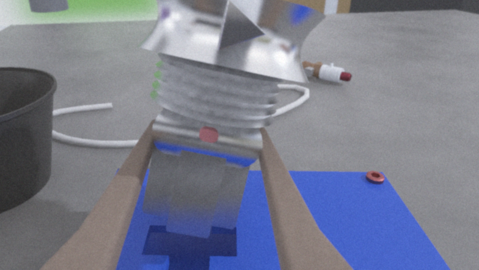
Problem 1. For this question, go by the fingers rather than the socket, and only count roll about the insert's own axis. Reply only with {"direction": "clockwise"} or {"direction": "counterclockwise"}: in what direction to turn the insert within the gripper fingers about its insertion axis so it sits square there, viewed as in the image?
{"direction": "clockwise"}
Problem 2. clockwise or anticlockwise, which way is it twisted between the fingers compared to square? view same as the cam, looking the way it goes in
anticlockwise
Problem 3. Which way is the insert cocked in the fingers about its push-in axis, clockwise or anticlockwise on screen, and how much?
anticlockwise, 2°
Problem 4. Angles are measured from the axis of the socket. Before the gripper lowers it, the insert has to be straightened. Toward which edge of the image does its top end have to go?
Left
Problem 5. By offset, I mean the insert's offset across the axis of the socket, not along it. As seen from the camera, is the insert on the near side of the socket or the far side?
far
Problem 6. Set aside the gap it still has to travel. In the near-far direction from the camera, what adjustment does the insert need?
Move it nearer the camera.
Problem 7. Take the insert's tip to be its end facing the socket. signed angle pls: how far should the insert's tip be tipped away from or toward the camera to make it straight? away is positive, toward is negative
+14°
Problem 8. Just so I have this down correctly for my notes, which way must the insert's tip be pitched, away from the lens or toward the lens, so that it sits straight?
Away
